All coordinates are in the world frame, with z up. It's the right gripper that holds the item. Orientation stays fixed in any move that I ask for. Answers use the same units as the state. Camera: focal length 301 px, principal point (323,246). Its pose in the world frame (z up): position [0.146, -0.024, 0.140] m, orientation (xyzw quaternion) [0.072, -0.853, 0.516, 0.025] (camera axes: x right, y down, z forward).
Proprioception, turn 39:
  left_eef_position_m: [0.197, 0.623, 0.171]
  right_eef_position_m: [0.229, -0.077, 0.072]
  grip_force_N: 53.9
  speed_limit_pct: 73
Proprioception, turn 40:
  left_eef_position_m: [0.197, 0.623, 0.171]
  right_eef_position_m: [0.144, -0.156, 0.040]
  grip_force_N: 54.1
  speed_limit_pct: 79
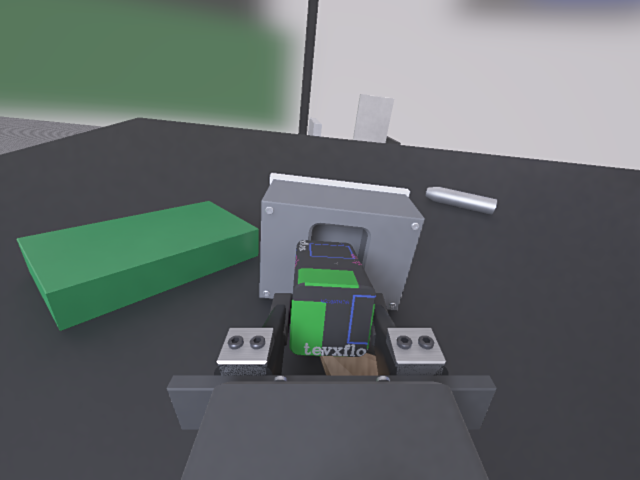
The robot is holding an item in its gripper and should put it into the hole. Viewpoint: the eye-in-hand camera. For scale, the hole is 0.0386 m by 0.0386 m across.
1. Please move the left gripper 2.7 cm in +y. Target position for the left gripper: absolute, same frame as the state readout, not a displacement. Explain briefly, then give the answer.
Now at [0.197, 0.623, 0.171]
Move by [0.000, 0.027, 0.000]
x: 0.197 + 0.000 = 0.197
y: 0.623 + 0.027 = 0.650
z: 0.171 + 0.000 = 0.171
So: [0.197, 0.650, 0.171]
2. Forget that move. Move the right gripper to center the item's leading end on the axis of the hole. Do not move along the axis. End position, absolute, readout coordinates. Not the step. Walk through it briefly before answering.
Now at [0.144, -0.156, 0.040]
Move by [-0.009, -0.001, 0.006]
x: 0.144 - 0.009 = 0.135
y: -0.156 - 0.001 = -0.157
z: 0.040 + 0.006 = 0.046
So: [0.135, -0.157, 0.046]
